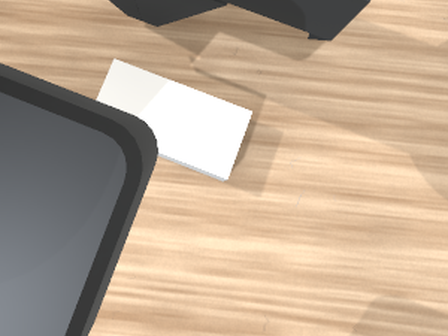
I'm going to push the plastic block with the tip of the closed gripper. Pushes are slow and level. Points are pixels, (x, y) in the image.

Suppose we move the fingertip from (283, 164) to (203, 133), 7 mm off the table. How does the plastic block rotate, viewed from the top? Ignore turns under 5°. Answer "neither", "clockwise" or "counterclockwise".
neither

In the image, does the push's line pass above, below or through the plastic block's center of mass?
Through it

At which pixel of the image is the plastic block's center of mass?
(169, 120)
